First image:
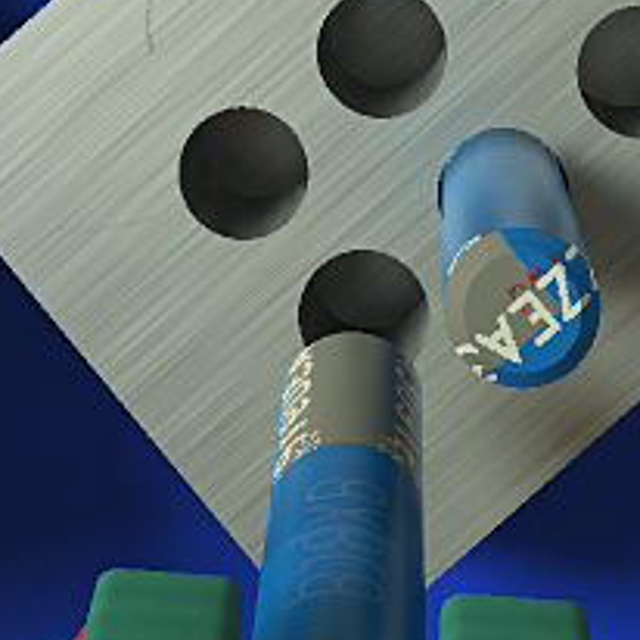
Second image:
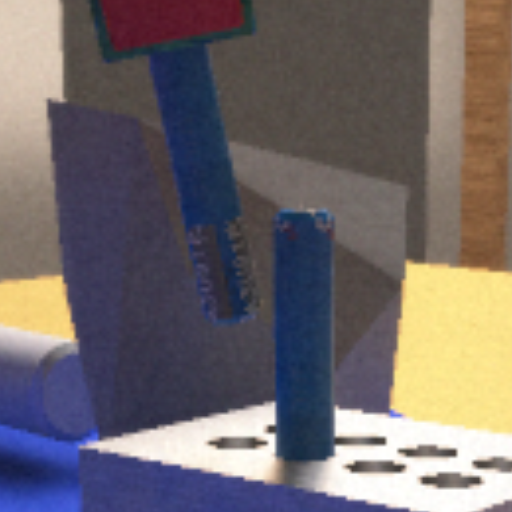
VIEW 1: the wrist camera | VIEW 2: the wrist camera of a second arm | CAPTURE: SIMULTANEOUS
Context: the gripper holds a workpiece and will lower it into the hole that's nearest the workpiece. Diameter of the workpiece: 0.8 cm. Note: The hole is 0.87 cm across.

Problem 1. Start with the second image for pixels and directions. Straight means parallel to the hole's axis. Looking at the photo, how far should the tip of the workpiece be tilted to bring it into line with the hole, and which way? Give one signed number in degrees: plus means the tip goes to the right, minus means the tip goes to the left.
-11°

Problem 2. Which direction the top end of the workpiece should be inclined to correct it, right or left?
It should be inclined to the right.

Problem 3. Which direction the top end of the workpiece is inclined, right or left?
It is inclined to the left.

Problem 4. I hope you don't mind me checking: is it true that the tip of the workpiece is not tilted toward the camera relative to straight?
Yes
